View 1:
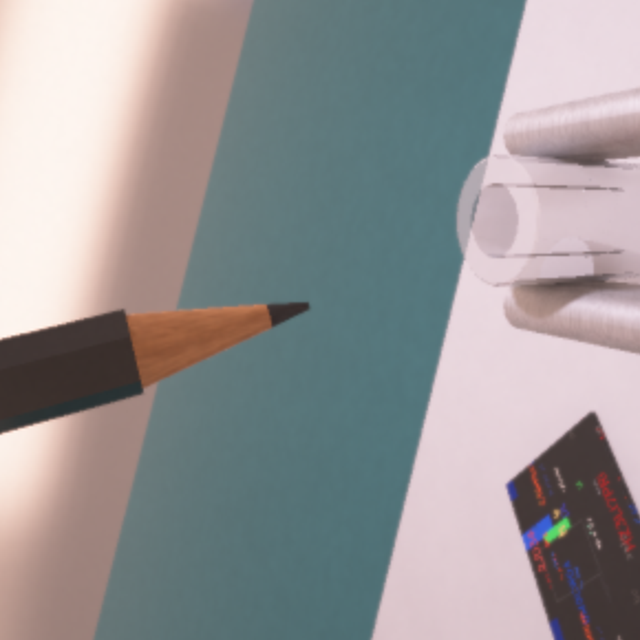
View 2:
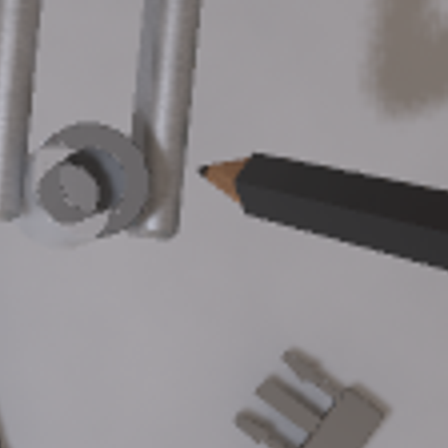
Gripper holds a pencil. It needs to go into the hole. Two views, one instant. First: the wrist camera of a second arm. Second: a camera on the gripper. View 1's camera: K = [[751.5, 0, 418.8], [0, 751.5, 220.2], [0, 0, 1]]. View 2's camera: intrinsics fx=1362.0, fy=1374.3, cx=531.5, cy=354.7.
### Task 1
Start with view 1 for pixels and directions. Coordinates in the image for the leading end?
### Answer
(308, 305)

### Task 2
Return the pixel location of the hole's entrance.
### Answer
(493, 220)

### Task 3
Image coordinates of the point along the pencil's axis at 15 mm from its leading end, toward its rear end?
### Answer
(185, 337)

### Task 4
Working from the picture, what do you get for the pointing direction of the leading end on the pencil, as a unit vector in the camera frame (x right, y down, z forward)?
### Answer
[0.90, -0.21, 0.37]

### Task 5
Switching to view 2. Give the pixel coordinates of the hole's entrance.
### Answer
(93, 180)

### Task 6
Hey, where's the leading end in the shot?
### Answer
(200, 170)

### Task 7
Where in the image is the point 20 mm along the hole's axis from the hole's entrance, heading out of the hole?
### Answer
(117, 167)

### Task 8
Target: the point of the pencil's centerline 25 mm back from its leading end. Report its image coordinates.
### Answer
(279, 189)

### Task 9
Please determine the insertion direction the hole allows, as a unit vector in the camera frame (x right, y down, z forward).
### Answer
[-0.47, -0.01, 0.88]

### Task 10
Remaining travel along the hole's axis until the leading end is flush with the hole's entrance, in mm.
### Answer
29.4 mm

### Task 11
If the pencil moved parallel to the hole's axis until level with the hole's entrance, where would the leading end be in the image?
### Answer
(156, 188)

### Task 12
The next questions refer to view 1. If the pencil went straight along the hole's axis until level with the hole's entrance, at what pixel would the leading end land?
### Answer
(493, 293)

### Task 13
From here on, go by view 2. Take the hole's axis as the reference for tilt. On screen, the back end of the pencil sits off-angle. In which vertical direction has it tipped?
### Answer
Down

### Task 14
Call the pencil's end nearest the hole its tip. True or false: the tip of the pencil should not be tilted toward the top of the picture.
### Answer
True

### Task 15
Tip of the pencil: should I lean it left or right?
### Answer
Right.

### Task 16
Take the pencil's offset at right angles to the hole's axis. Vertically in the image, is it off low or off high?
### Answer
Low

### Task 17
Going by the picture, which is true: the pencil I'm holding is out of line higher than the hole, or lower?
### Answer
lower

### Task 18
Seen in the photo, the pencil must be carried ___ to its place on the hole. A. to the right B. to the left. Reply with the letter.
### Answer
B

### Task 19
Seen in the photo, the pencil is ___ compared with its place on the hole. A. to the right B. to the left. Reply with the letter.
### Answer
A
